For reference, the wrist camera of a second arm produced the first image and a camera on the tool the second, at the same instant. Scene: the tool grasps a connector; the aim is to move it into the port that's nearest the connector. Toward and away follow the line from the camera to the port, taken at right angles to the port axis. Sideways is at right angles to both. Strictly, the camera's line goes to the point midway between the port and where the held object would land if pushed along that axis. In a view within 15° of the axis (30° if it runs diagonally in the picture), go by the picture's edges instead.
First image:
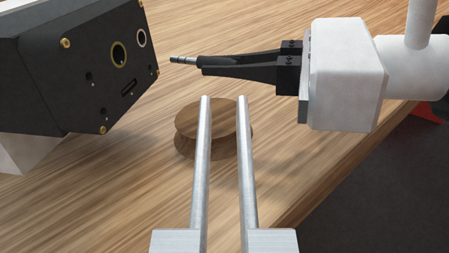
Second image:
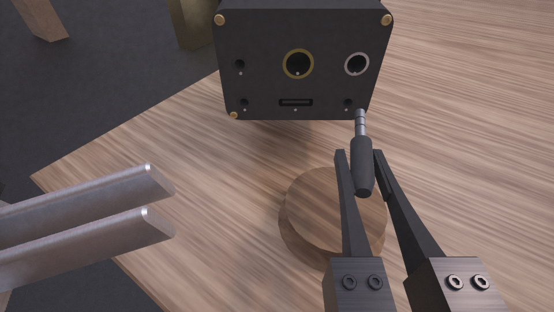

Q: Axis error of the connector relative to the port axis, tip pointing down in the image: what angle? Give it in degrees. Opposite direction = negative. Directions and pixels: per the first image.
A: -5

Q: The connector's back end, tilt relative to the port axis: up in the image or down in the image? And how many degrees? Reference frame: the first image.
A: down, 5 degrees

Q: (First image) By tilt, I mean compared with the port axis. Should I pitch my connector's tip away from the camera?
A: No.

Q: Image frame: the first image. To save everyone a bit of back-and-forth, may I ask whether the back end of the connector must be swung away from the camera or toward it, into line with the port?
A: Away

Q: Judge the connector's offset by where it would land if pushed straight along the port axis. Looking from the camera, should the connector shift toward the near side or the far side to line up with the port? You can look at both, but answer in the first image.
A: Far side

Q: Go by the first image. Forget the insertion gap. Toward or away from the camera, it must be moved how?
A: Away from the camera
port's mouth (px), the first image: [149, 68]
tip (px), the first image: [171, 59]
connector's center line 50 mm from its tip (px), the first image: [220, 64]
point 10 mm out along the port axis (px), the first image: [159, 68]
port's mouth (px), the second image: [347, 102]
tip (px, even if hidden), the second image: [359, 111]
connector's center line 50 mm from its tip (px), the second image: [361, 169]
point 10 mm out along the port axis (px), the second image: [350, 110]
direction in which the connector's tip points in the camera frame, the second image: [0.20, -0.70, 0.68]
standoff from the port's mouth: 23.0 mm
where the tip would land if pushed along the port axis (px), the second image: [352, 92]
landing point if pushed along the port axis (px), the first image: [148, 58]
